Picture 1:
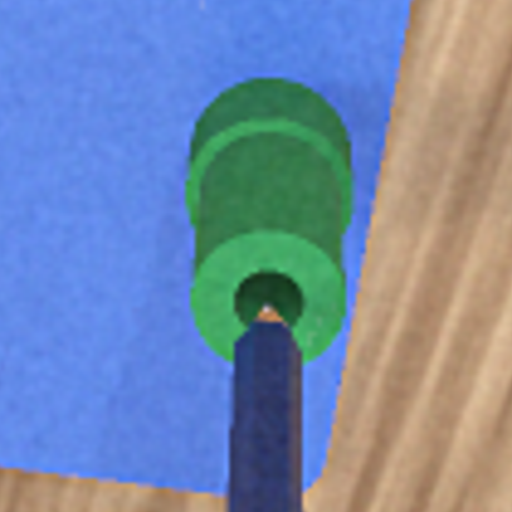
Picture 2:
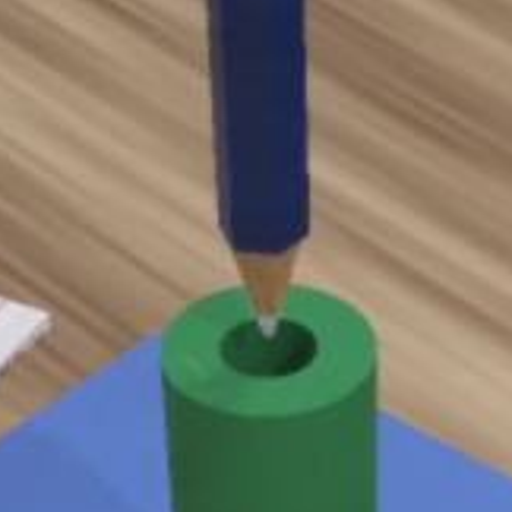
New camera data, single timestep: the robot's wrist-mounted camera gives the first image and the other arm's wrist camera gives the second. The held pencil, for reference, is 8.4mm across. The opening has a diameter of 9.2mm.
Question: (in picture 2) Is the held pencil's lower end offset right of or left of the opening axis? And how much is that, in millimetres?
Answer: 0 mm
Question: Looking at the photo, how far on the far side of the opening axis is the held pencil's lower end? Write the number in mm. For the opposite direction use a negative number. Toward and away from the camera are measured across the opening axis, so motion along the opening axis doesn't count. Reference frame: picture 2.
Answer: 0
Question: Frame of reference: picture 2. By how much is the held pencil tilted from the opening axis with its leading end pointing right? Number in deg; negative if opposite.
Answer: 0
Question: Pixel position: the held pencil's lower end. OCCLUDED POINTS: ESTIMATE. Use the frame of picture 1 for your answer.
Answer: (268, 308)
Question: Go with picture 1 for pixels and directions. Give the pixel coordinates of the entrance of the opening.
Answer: (268, 302)
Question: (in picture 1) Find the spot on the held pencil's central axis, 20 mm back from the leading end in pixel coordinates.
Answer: (267, 378)
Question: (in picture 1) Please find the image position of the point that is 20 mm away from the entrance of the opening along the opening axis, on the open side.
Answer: (268, 373)
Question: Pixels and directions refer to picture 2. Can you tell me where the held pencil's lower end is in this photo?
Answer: (268, 333)
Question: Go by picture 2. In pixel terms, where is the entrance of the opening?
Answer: (268, 347)
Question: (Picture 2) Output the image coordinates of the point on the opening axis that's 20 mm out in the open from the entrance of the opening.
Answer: (261, 163)
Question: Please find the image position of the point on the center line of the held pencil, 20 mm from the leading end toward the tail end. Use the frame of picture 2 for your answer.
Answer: (260, 147)
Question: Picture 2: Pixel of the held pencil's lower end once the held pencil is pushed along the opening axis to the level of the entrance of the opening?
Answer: (268, 347)
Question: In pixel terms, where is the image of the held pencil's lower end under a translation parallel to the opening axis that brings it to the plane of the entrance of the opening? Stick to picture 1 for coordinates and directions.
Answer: (268, 303)
